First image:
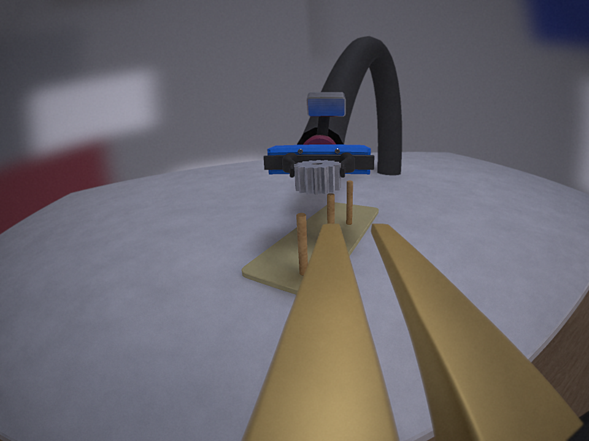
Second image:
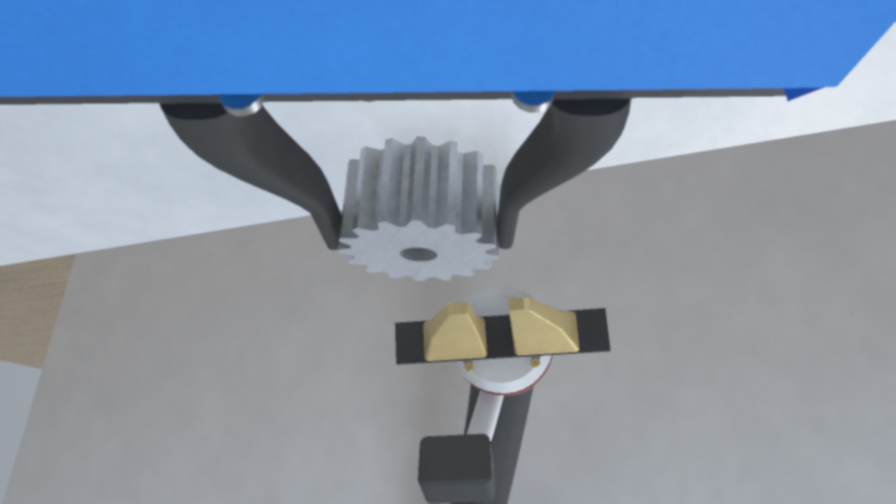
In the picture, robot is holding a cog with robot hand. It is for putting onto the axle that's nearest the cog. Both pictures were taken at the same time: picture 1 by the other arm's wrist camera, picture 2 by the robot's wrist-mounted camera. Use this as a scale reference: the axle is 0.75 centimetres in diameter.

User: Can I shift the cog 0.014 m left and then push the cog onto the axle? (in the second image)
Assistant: Yes. It's already straight, so go ahead.
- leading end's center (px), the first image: (318, 188)
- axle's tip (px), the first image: (301, 214)
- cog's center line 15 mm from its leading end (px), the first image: (317, 167)
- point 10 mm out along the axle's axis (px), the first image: (300, 201)
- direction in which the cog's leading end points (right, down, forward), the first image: [0.07, 0.92, 0.38]
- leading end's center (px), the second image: (422, 178)
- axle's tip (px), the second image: (366, 93)
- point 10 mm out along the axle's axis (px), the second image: (363, 130)
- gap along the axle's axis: 0.021 m
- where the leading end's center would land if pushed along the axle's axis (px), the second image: (426, 100)
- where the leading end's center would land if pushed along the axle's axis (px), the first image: (318, 215)
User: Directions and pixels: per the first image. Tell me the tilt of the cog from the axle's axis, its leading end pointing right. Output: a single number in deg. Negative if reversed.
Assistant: +1
